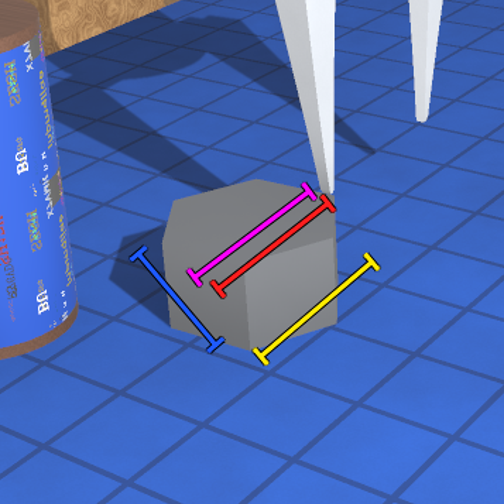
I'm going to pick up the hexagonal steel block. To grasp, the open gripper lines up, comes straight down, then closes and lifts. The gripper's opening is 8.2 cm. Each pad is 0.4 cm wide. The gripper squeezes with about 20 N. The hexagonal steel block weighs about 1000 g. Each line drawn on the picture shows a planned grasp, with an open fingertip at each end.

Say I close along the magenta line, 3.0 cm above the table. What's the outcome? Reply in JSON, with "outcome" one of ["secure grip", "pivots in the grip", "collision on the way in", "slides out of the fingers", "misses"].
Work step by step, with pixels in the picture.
Open fingertips: [194, 277] and [309, 191]
Way in: clear.
The fingers overlap it by 0.7 cm from their tips.
Width at the pads: 6.3 cm
Once gripped, the pads press on it head-on.
Weight: about 1000 g
Center of mass: [253, 260], 0.1 cm horizontally from the middle of where it's gripped
The pads can hold that.
Answer: {"outcome": "secure grip"}
